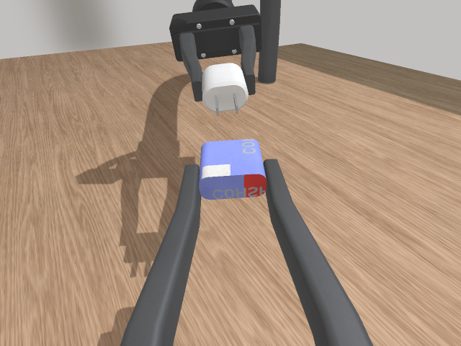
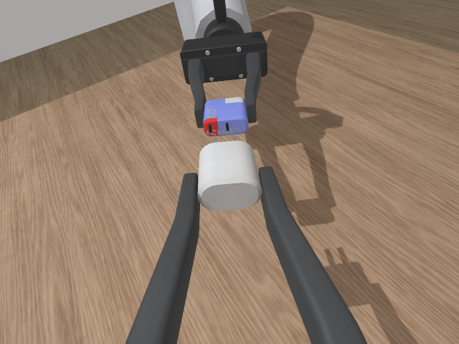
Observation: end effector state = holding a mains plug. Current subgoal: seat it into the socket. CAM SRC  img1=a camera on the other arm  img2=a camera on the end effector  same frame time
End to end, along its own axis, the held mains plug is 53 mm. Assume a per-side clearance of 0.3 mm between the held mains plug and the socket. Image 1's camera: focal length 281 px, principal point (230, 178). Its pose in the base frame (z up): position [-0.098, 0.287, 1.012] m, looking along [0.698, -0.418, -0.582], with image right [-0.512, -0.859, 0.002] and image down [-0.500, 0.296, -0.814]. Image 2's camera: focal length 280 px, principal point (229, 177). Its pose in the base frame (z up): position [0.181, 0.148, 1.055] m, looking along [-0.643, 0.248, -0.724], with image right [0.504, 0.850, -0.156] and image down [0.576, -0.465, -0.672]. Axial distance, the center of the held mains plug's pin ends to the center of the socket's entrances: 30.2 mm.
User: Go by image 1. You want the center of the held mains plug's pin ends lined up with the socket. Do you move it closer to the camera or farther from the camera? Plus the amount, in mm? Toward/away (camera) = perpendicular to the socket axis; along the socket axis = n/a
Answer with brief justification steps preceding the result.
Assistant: Image 1: tip at (227, 110), socket at (239, 148)
Image 2: tip at (225, 140), socket at (218, 127)
Let g be the gap along the axis, d the offset away from image 1's camera, and s the offset to the right in image 1
s ≈ -5.3 mm
In image 1 it looks 24.7 mm out along the axis: 0.58 g - 0.81 d - 0.02 s = 24.7
In image 2 it looks 7.6 mm out along the axis: 0.51 g + 0.85 d + 0.1 s = 7.6
Solving: g = 30.3 mm, d = -8.6 mm
Answer: farther, 8.6 mm

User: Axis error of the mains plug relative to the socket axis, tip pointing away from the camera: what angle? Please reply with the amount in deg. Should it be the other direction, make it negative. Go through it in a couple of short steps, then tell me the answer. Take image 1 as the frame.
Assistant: Tip at (227, 110)
50 mm back along its center line: (222, 78)
If it were straight, that would be at (225, 79)
The difference has a component of 1.3 px closer to the camera
At about 1.27 px/mm, that's 1.3 / 1.27 = 1.0 mm
Its back end leans asin(1.0 / 50) = 1° that way, so its tip points farther from the camera
Answer: 1

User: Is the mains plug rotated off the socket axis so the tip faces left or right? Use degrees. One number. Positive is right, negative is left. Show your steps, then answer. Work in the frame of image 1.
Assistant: Tip at (227, 110)
50 mm back along its center line: (222, 78)
If it were straight, that would be at (225, 79)
The difference has a component of 2.4 px left
At about 1.29 px/mm, that's 2.4 / 1.29 = 1.9 mm
Its back end leans asin(1.9 / 50) = 2° that way, so its tip points right
Answer: 2

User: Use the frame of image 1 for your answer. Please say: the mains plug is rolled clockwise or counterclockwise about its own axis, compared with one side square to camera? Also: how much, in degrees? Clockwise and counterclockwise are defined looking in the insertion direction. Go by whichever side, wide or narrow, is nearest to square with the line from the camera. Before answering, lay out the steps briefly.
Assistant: Across its tip, its midline runs from (216, 111) to (238, 109)
Square to the camera, that would run from (216, 112) to (238, 109)
So it's rolled about 1° counterclockwise
Answer: counterclockwise, 1°

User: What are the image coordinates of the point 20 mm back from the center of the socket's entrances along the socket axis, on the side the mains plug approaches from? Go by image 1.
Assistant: (237, 129)

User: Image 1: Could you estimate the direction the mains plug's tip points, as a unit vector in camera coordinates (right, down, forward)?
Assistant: [0.08, 0.67, -0.74]

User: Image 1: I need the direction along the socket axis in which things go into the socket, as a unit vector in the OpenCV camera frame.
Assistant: [0.04, 0.66, -0.75]

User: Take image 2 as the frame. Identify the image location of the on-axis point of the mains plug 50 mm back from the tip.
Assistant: (229, 193)

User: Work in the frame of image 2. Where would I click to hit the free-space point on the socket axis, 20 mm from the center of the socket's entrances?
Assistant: (218, 142)

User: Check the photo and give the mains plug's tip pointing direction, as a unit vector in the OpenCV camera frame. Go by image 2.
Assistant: [-0.06, -0.64, 0.77]

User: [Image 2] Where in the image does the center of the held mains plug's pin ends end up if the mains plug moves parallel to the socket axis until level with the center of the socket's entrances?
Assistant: (224, 116)

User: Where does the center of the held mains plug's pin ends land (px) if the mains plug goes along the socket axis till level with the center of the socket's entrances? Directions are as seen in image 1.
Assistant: (228, 136)

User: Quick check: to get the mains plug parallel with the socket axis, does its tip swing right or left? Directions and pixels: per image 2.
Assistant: right

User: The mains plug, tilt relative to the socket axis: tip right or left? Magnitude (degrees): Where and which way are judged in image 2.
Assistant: left, 2°
